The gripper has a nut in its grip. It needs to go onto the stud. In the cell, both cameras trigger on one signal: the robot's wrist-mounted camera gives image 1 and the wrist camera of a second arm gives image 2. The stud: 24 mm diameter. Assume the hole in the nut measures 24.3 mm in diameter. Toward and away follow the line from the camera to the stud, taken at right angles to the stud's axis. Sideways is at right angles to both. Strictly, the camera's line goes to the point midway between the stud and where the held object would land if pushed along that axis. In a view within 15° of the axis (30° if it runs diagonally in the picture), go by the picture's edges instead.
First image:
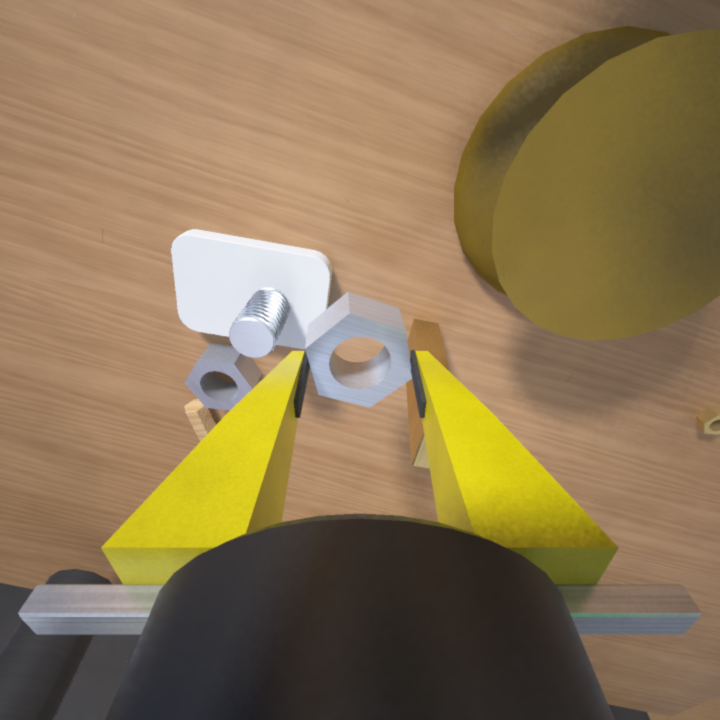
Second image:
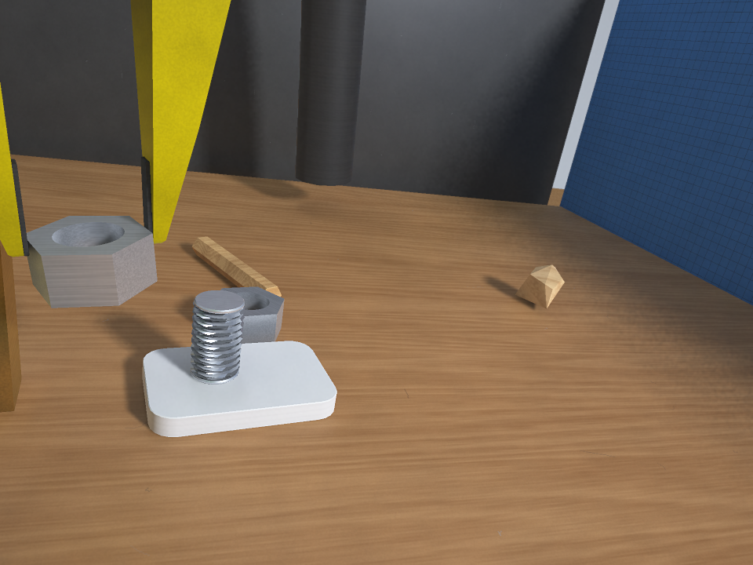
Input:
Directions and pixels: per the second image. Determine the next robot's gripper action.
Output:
Swing the nut's tail end 6° right and 3° away from the camera, pivoting on its leading end. Move the nut 49 mm right and 27 mm away from the camera. Then slide it straight on.

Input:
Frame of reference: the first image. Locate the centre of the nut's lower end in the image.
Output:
(357, 338)

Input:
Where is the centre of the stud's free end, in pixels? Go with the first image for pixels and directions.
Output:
(251, 339)

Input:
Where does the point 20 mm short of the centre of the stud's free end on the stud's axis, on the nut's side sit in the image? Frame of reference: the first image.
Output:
(238, 361)

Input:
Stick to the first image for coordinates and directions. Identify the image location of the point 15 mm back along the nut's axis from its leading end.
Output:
(359, 356)

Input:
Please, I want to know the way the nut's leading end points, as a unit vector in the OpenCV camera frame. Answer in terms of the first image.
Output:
[-0.05, -0.53, 0.85]

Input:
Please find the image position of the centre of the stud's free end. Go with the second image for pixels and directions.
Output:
(219, 299)

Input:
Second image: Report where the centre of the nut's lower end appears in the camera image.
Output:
(96, 283)

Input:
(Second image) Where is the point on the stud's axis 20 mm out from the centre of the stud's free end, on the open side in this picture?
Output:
(222, 259)

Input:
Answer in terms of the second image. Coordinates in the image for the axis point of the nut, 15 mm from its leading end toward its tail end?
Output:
(91, 247)

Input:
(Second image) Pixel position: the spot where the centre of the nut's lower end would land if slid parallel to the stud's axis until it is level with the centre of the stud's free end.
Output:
(97, 326)

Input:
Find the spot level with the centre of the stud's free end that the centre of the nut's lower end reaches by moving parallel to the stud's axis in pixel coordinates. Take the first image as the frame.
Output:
(360, 318)
